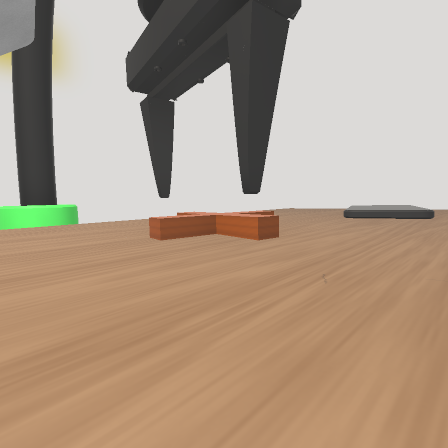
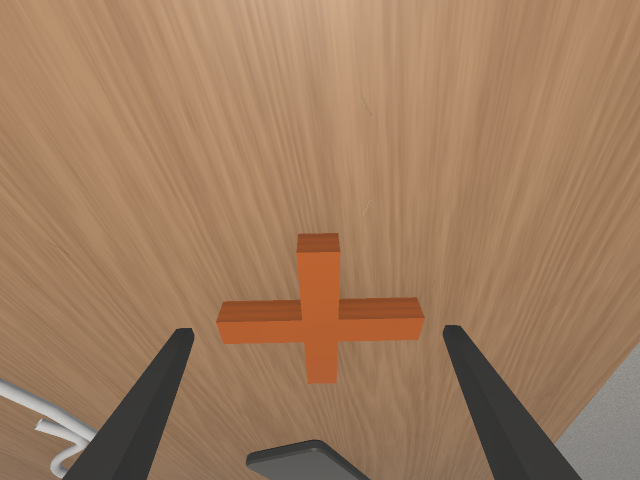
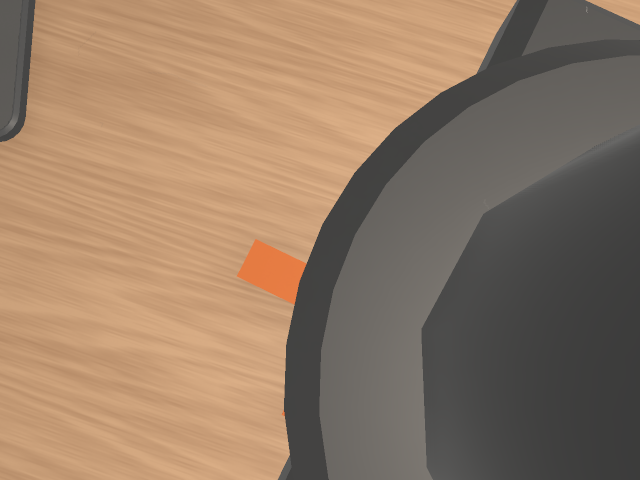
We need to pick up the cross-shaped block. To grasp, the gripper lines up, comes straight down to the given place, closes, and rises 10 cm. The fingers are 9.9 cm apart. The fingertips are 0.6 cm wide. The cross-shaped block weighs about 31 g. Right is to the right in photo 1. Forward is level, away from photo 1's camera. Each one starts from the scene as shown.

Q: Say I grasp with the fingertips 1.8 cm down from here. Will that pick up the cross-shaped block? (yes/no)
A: yes

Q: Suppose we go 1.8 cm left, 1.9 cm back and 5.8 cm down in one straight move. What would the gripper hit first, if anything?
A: The table

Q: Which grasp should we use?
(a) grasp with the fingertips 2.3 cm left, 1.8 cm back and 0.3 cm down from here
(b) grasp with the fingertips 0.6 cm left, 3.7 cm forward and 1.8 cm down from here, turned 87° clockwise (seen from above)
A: (b)

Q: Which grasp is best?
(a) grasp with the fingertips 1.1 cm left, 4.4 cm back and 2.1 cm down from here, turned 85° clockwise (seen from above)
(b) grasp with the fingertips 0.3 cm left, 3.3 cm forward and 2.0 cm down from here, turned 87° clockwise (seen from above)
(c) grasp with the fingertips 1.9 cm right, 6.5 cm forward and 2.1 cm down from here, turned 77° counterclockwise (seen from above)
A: (b)

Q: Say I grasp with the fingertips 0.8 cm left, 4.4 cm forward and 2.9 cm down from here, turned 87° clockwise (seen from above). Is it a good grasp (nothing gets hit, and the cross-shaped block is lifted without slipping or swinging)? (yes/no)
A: no
